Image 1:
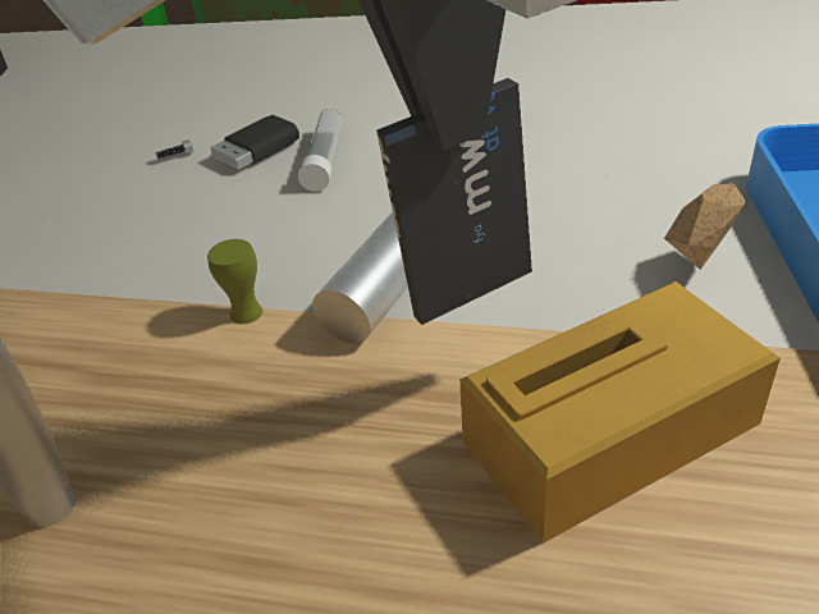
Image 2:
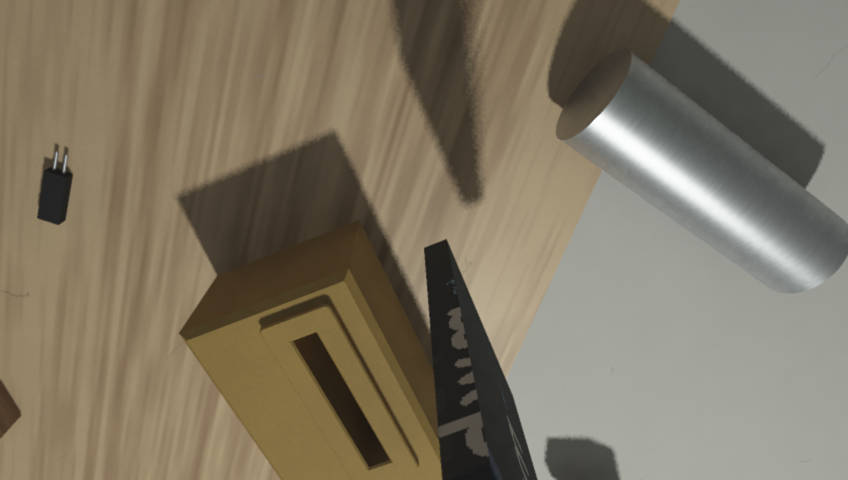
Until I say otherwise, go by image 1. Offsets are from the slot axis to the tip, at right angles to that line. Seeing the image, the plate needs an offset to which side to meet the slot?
The right

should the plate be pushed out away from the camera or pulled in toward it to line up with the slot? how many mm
pulled in toward the camera, 25.3 mm

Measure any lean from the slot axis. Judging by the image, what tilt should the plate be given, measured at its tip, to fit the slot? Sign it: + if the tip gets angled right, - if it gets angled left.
-4°

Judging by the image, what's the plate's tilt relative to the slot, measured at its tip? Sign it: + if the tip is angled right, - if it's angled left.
4°

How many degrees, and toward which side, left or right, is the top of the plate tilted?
4 degrees, left
